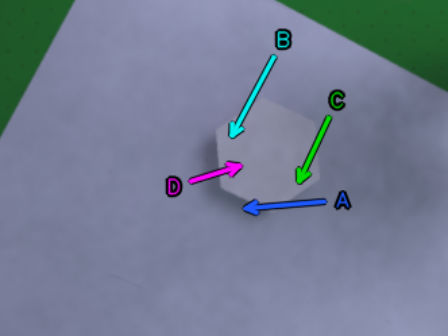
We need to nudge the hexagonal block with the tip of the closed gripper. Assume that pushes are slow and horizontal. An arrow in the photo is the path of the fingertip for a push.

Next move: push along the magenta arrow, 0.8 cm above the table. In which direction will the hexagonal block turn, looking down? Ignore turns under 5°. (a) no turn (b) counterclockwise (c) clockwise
a
